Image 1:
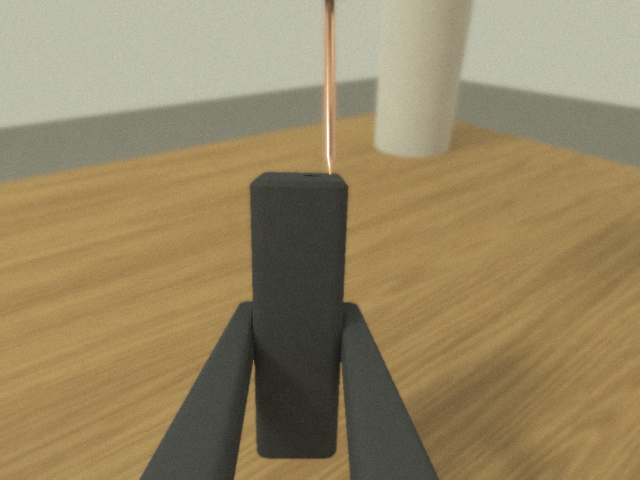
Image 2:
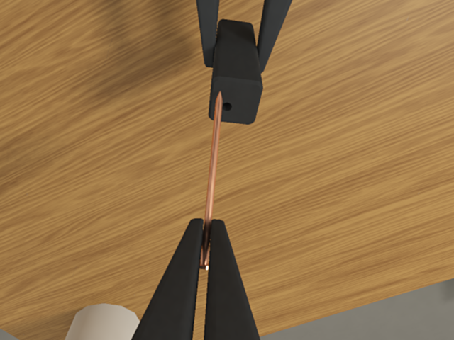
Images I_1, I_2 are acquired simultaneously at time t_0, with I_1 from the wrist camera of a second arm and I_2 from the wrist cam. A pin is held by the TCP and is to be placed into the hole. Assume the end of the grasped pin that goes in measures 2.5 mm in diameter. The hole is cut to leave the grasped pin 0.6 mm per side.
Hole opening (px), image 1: (312, 175)
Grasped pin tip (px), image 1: (330, 174)
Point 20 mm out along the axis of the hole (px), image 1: (315, 73)
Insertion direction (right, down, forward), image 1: [-0.02, 0.96, 0.27]
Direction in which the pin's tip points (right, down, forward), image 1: [-0.01, 0.94, -0.33]
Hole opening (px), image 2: (226, 106)
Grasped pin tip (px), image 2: (220, 91)
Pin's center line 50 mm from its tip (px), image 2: (206, 234)
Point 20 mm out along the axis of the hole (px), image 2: (226, 141)
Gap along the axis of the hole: 1 mm
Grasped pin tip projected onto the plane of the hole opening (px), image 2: (220, 89)
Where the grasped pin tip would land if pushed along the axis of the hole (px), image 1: (330, 179)
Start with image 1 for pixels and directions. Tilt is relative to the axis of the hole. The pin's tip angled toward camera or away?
toward
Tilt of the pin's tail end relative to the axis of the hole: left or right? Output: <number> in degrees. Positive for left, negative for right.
1
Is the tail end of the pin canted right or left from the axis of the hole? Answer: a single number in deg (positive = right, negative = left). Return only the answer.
-1
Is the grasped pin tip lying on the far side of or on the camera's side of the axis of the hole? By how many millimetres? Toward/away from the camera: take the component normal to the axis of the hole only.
Camera's side, 7 mm
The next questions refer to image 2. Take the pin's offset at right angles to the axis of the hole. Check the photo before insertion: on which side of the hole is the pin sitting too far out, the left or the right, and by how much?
The left, 3 mm
